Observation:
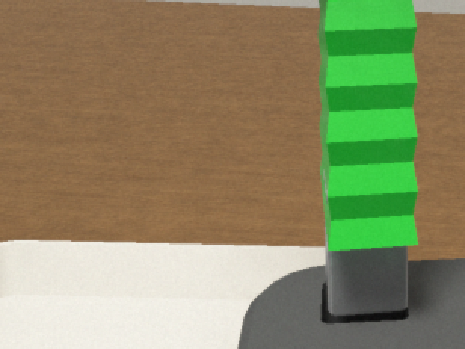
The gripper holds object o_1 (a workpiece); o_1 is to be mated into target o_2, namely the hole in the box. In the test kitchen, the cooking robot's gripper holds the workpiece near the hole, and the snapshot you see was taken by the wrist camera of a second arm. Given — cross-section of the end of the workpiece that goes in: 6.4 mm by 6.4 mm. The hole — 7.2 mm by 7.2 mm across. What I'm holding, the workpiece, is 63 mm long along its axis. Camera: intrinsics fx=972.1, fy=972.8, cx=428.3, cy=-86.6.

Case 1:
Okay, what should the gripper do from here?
Turn the workpiece 4° clockwise, as seen from its tail end. Then guide it straight in.
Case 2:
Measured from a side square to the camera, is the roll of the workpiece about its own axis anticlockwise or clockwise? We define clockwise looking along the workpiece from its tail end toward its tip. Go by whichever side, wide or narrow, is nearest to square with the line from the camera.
anticlockwise
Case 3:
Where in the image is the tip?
[365, 294]
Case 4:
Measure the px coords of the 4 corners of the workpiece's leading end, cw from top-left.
[325, 279], [399, 273], [408, 311], [329, 317]
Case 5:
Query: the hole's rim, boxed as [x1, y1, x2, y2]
[320, 277, 409, 324]
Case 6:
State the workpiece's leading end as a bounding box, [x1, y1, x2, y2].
[325, 273, 408, 317]
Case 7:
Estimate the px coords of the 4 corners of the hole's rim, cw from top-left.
[322, 280], [404, 277], [409, 320], [320, 324]
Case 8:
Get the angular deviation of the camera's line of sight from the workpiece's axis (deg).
62°
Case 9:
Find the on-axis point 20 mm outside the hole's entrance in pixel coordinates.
[361, 67]
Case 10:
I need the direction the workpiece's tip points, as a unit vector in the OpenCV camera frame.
[0.00, 0.99, 0.11]
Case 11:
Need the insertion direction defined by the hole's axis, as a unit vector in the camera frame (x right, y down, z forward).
[0.00, 0.99, 0.11]
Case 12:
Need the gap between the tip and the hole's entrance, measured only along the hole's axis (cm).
0.05 cm
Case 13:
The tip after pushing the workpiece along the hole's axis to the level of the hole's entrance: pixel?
[365, 300]
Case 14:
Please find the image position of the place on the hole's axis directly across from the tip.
[364, 293]
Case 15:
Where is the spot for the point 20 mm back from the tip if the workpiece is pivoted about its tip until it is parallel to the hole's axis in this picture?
[362, 61]
